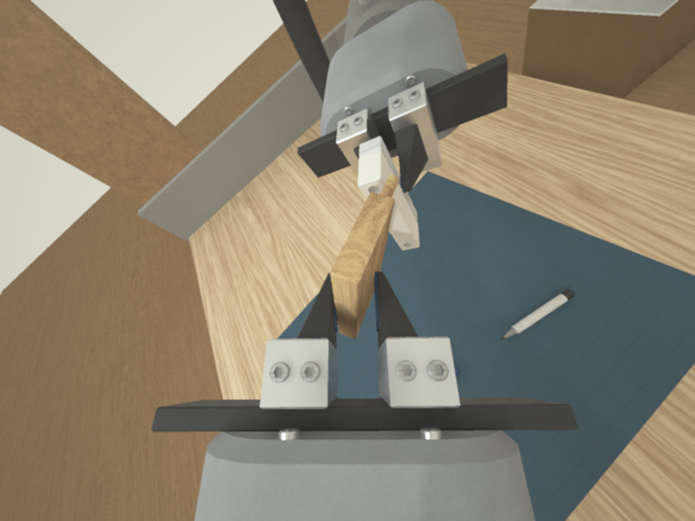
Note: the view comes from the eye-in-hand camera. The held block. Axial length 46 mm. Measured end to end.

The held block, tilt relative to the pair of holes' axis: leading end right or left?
right
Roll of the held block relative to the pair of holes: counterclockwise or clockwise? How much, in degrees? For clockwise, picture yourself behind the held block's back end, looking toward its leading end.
27° clockwise
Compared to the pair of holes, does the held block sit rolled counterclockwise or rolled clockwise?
clockwise
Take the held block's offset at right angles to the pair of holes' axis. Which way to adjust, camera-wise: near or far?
Far.
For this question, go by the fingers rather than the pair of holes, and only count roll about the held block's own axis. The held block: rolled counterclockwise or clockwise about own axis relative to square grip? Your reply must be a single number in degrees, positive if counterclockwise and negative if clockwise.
-2
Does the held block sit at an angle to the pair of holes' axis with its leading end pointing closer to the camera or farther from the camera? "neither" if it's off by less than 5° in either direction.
farther
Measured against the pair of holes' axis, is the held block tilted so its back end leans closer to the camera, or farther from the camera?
closer
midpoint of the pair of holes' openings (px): [393, 221]
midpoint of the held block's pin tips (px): [386, 220]
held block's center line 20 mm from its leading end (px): [370, 256]
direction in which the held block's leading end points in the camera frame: [0.38, -0.79, 0.47]
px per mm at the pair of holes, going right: 2.2
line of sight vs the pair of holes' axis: 55°
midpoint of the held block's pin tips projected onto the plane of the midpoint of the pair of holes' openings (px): [386, 214]
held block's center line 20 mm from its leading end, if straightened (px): [387, 261]
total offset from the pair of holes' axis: 6.6 mm
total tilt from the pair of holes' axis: 20°
